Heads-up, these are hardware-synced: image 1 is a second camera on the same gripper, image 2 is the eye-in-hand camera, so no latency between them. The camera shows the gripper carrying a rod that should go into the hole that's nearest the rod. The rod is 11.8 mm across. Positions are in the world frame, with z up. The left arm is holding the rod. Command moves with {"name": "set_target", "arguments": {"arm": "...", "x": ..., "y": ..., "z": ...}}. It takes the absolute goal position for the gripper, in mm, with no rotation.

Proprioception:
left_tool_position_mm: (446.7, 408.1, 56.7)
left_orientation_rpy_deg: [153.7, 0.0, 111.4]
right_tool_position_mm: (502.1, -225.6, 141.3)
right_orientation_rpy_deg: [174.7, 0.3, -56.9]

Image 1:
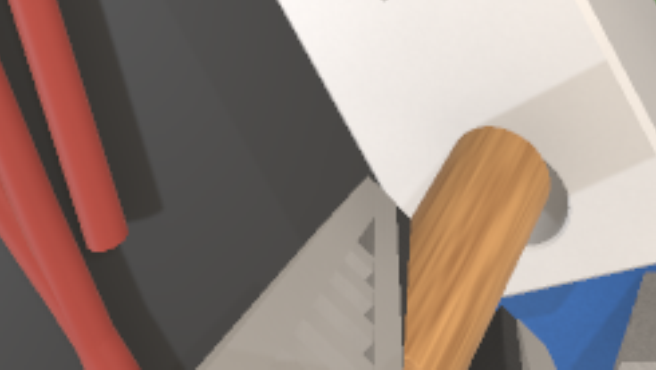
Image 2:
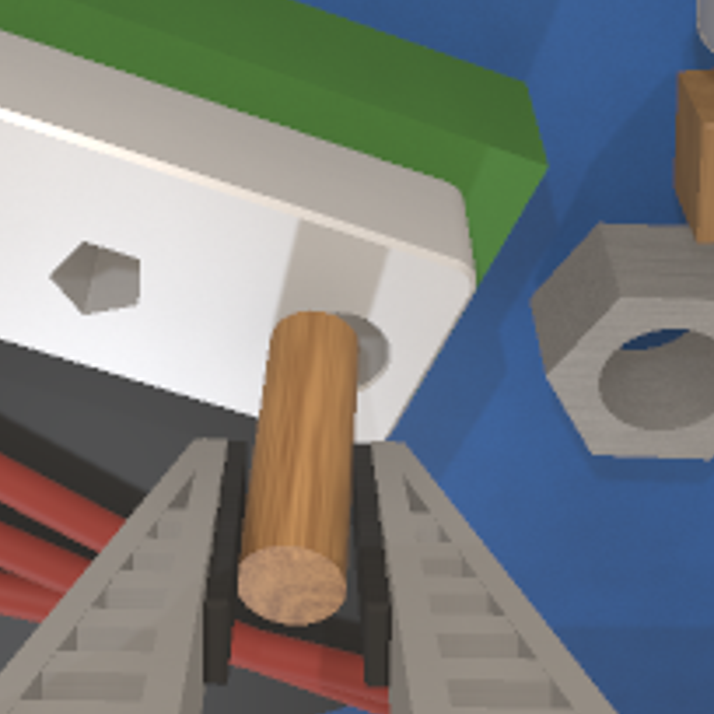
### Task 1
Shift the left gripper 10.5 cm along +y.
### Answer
{"name": "set_target", "arguments": {"arm": "left", "x": 446.7, "y": 513.1, "z": 56.7}}
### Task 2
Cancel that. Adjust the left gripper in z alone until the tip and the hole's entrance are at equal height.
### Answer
{"name": "set_target", "arguments": {"arm": "left", "x": 446.7, "y": 408.1, "z": 56.1}}
